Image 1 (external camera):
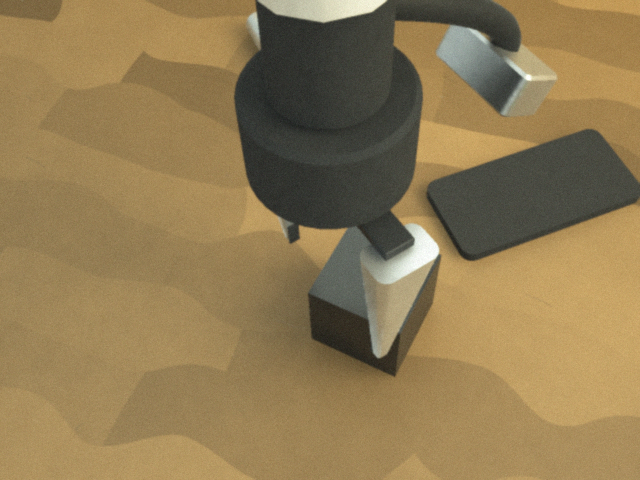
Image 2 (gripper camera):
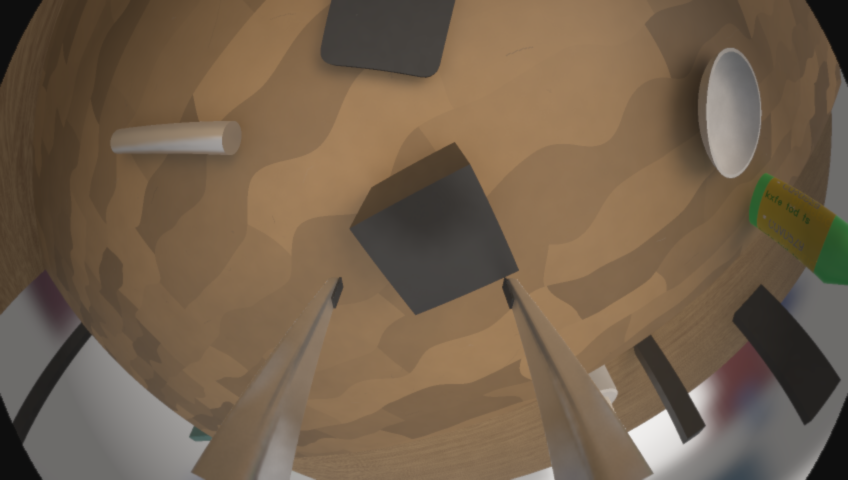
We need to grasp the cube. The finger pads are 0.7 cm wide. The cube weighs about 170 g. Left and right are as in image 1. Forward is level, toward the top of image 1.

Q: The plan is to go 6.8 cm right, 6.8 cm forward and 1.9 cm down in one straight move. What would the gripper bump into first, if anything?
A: The cube
